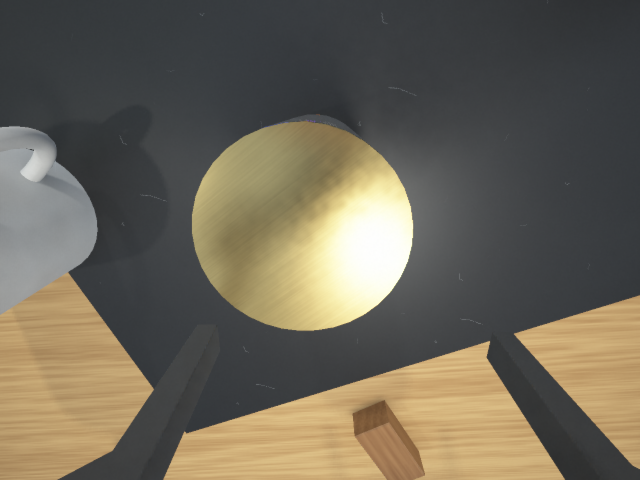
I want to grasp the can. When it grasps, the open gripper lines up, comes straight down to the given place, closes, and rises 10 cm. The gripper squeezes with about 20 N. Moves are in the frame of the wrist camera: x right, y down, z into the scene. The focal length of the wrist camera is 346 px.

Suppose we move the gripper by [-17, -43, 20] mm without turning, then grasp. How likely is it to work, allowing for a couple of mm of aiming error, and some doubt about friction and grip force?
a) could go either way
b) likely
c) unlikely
b
